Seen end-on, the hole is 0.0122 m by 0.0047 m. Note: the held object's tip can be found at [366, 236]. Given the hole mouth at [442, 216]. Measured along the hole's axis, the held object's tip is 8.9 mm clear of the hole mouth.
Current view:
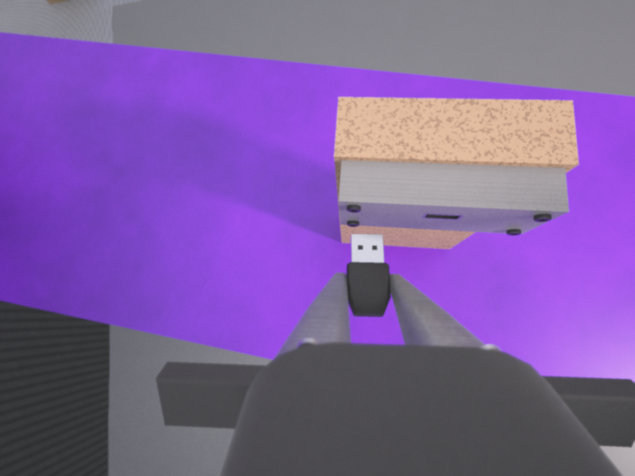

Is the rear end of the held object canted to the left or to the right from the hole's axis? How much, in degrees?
5.0 degrees right
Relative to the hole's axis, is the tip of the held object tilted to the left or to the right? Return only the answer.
left
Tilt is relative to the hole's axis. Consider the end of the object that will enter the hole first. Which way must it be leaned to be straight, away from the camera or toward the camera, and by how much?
Toward the camera, 10.8°
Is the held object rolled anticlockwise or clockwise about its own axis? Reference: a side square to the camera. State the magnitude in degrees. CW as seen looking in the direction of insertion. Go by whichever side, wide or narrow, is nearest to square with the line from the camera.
6.0 degrees clockwise
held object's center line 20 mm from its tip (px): [367, 286]
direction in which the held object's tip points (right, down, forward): [0.04, -0.91, 0.41]
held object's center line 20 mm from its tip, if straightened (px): [364, 288]
